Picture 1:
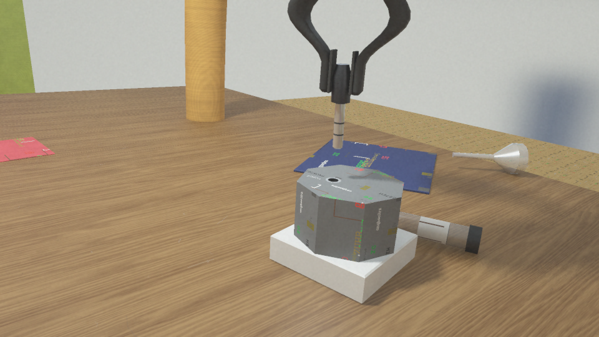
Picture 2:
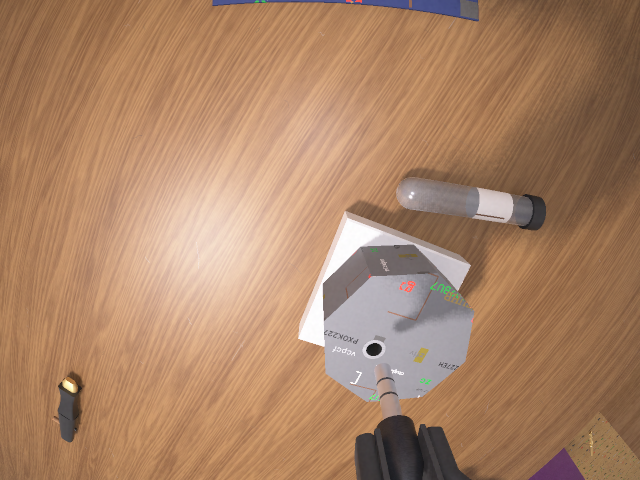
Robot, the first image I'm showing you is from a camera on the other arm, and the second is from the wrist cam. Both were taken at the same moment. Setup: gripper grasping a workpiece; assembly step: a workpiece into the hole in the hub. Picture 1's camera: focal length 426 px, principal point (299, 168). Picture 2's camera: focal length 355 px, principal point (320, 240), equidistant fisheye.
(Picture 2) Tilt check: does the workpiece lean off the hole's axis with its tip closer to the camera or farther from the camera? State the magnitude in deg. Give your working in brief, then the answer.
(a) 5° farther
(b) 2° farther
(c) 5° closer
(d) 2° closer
Tip at (382, 368)
30 mm back along its center line: (395, 427)
If it were straight, that would be at (396, 425)
The difference has a component of 1.9 px farther from the camera
At about 2.06 px/mm, that's 1.9 / 2.06 = 0.9 mm
Its back end leans asin(0.9 / 30) = 2° that way, so its tip points closer to the camera
So: d
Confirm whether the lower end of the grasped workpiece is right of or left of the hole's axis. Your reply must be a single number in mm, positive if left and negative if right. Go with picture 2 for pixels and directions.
-1.3
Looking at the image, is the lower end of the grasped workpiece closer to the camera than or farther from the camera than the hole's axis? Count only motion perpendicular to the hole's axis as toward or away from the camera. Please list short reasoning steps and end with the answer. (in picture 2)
Picture 2: tip at (382, 368), hole at (374, 349)
Picture 1: tip at (337, 148), hole at (333, 180)
Let g be the gap along the axis, d the offset away from picture 2's camera, and s the offset to the right in picture 2
s ≈ 1.3 mm
In picture 2 it looks 7.6 mm out along the axis: 0.58 g + 0.81 d - 0.01 s = 7.6
In picture 1 it looks 20.6 mm out along the axis: 0.94 g - 0.34 d + 0.02 s = 20.6
Solving: g = 20.1 mm, d = -5.0 mm
So: closer
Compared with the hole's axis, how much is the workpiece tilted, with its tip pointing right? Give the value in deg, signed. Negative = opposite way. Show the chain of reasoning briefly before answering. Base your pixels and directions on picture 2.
Tip at (382, 368)
30 mm back along its center line: (395, 427)
If it were straight, that would be at (396, 425)
The difference has a component of 2.5 px left
At about 3.28 px/mm, that's 2.5 / 3.28 = 0.8 mm
Its back end leans asin(0.8 / 30) = 2° that way, so its tip points right
So: 2
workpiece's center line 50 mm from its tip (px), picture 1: (342, 68)
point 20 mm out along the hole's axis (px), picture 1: (335, 150)
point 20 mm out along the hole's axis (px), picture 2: (381, 378)
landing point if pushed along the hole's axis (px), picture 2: (374, 339)
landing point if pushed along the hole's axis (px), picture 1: (334, 177)
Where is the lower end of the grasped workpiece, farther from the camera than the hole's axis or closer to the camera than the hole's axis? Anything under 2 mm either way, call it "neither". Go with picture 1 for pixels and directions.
farther
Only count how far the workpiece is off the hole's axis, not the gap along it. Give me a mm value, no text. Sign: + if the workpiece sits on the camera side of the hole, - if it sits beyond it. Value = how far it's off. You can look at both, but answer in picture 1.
-5.2
